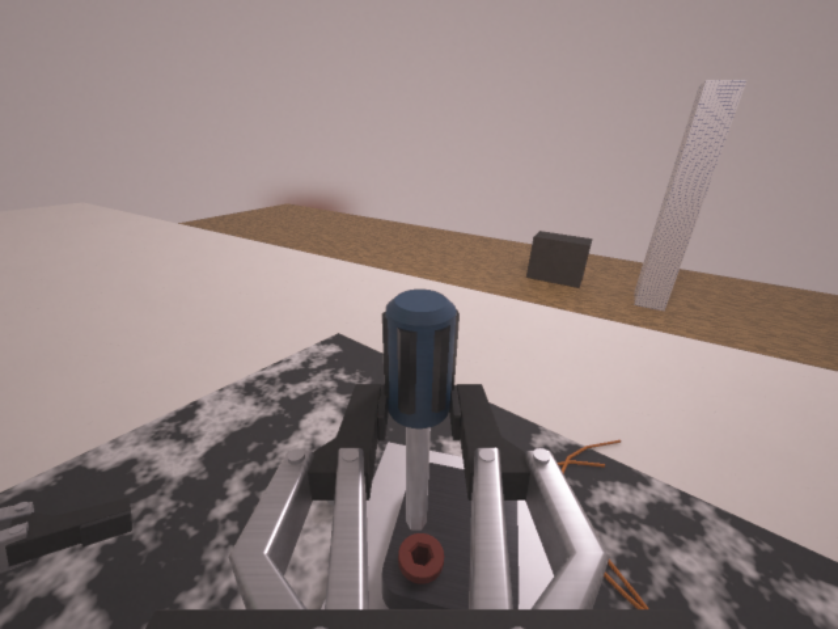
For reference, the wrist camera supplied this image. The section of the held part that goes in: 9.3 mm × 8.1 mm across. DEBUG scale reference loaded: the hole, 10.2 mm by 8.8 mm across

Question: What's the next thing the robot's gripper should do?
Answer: Tilt the held part's top 3° further from the camera, pivoting on its bottom. Turn it 12° clockwise, as seen from its top. Move the held part 3.5 mm to the right and 0.8 mm nearer to the camera. Then guide it straight in.
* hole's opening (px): (421, 554)
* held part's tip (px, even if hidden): (416, 522)
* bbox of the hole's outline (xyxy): [411, 544, 431, 564]
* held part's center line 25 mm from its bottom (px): (417, 484)
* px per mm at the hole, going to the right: 2.1
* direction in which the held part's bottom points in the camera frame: [-0.02, 0.88, 0.47]
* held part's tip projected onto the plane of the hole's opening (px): (414, 551)
